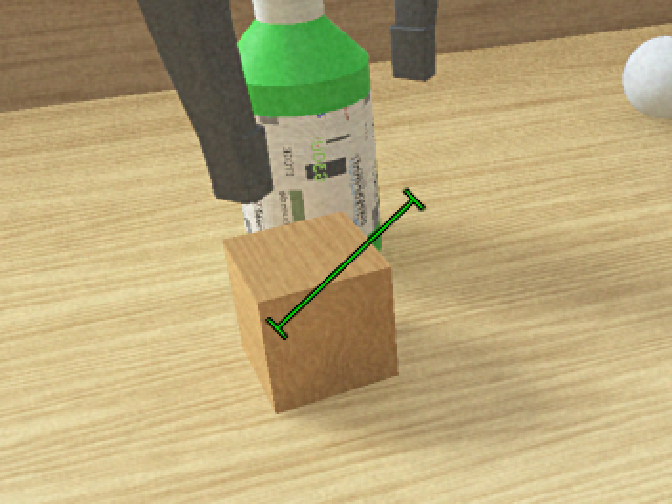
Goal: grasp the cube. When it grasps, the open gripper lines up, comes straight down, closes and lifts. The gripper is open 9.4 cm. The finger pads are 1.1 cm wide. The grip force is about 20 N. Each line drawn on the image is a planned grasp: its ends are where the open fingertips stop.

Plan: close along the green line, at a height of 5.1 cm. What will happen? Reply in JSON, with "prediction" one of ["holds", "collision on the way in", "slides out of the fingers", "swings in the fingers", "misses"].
{"prediction": "misses"}
